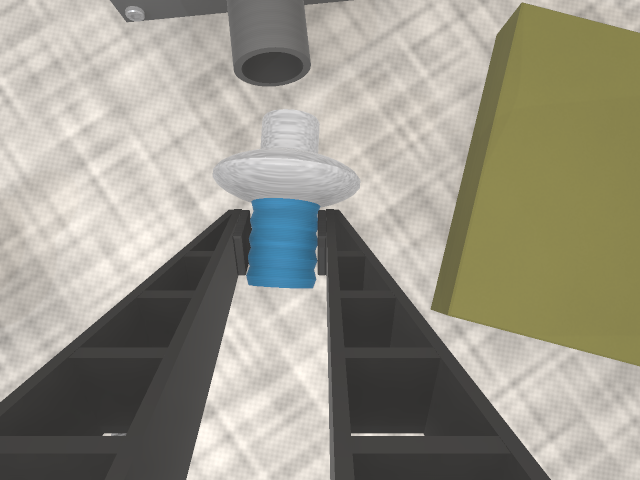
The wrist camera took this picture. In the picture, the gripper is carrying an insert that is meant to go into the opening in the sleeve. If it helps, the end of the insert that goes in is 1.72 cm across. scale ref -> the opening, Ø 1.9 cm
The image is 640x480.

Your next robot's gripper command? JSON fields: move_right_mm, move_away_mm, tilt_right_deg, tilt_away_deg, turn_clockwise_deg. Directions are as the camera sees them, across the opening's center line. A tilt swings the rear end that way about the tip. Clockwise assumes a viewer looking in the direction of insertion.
{"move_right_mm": -4.0, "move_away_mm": 2.2, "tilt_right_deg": 9, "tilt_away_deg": 0, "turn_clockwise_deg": 0}

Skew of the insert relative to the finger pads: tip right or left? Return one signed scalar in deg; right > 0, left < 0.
+3.1
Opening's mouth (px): (272, 68)
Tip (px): (291, 120)
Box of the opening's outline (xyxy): [241, 51, 303, 83]
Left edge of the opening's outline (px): (241, 71)
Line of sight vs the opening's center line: 62.5 deg
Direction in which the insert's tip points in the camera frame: [0.05, -1.00, 0.08]

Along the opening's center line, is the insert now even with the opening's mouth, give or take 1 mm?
No
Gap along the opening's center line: 0.0176 m
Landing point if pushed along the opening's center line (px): (285, 64)
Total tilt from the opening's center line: 9.5 deg
